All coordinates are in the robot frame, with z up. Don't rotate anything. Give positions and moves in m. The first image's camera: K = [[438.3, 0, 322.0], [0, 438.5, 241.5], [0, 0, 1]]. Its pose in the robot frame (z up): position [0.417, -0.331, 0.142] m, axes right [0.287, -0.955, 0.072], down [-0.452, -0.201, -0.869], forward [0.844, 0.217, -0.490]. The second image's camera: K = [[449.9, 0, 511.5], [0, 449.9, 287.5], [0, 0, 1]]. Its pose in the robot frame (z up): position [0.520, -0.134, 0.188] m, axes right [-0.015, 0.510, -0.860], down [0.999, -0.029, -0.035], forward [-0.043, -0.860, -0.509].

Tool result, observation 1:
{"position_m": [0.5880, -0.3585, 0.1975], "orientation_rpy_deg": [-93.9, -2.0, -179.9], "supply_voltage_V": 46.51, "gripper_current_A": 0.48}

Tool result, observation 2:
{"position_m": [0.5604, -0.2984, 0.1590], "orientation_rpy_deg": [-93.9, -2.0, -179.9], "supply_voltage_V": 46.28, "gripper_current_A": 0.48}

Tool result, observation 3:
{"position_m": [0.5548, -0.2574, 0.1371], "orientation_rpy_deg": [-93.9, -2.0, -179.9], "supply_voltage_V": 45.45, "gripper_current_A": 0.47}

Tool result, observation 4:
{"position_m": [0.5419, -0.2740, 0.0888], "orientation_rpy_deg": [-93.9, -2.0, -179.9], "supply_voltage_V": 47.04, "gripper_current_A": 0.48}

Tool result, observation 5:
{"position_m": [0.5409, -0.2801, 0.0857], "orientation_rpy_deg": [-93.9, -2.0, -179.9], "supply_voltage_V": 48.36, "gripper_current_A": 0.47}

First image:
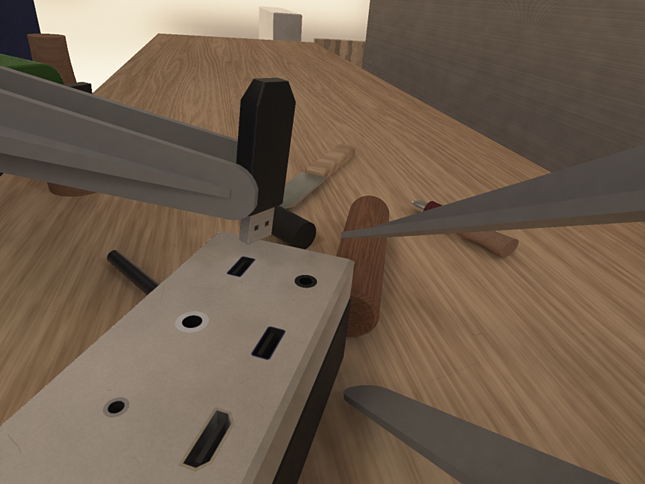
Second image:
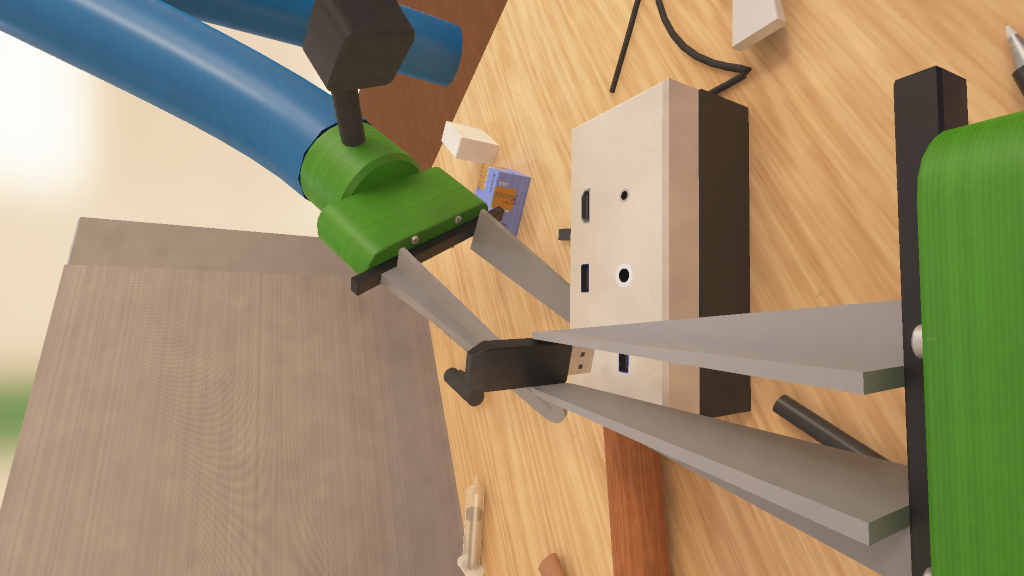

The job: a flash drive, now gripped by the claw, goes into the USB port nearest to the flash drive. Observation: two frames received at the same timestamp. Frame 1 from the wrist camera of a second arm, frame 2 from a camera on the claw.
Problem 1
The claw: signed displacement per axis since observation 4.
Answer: [-0.0010, -0.0061, -0.0031]
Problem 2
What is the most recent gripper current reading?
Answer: 0.47 A
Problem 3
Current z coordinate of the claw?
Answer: 0.0857
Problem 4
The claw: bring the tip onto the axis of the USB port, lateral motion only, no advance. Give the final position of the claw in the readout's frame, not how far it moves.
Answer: [0.5407, -0.2746, 0.0857]
